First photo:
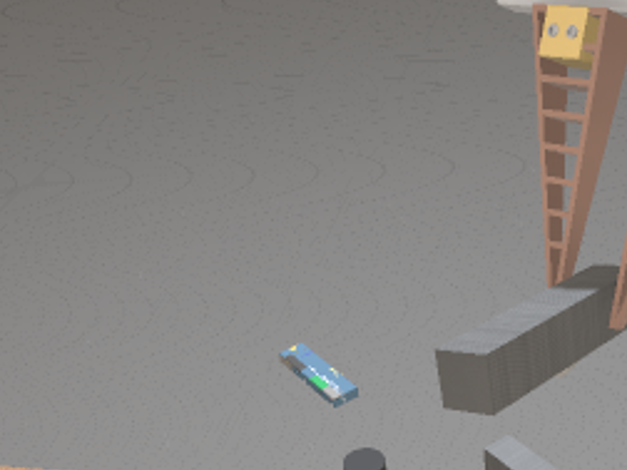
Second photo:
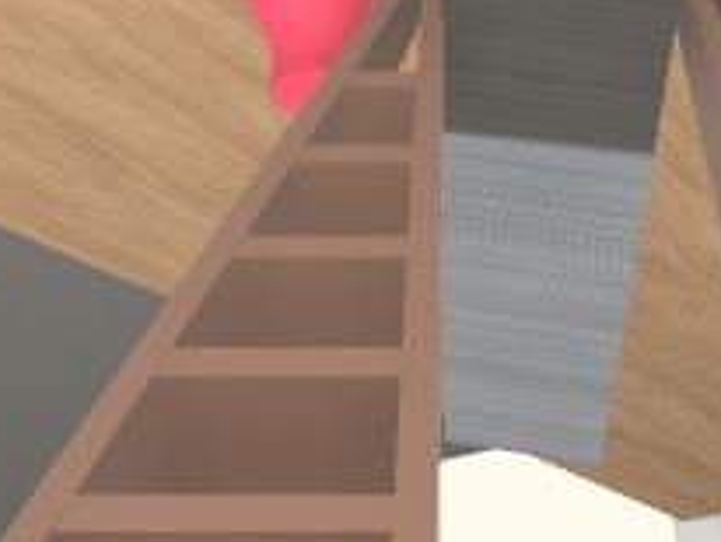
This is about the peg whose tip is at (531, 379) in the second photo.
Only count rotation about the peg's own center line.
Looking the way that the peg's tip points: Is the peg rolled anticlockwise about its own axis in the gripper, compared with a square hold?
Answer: no
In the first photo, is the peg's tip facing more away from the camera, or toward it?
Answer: toward
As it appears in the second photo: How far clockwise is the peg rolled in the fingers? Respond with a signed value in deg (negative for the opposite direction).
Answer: 9.7
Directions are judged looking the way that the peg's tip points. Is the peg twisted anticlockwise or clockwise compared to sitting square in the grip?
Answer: clockwise
